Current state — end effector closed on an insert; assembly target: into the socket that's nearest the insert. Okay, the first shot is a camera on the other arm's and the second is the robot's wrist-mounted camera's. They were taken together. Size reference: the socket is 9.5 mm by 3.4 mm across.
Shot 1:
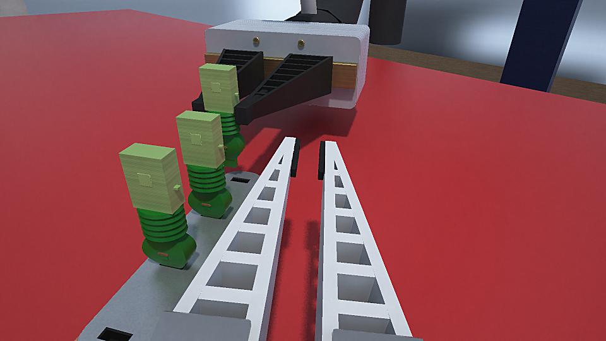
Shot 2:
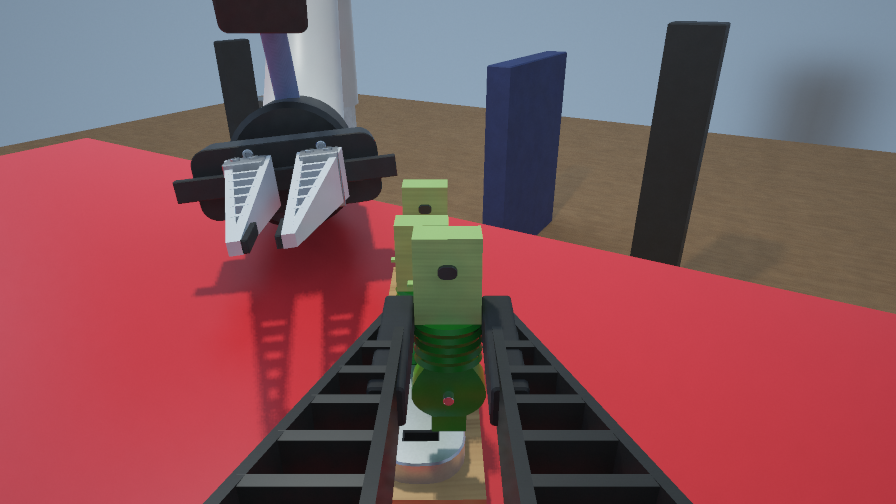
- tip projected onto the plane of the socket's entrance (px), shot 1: x=230, y=175
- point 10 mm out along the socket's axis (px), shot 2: x=420, y=408
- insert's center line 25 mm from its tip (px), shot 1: x=224, y=126
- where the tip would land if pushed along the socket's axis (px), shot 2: x=448, y=445
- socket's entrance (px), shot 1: x=240, y=180
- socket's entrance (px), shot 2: x=421, y=435
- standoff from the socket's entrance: 6.4 mm
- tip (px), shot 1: x=229, y=165
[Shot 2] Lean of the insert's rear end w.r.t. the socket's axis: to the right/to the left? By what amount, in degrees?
0°
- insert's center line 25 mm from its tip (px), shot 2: x=448, y=349
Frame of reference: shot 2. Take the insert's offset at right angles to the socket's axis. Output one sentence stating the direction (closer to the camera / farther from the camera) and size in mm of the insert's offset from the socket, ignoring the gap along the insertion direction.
The insert is 3.9 mm closer to the camera.
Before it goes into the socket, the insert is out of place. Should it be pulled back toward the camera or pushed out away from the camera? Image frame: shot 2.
Pushed out
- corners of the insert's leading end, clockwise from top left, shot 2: x=432, y=424, x=464, y=423, x=465, y=431, x=432, y=431
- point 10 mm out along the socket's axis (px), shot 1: x=239, y=164
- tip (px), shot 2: x=448, y=427
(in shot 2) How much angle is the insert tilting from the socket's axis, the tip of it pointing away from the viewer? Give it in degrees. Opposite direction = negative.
-3
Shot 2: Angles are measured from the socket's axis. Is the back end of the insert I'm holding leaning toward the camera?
No.
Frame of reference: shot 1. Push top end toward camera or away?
away
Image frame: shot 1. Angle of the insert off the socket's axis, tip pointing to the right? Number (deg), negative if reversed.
1
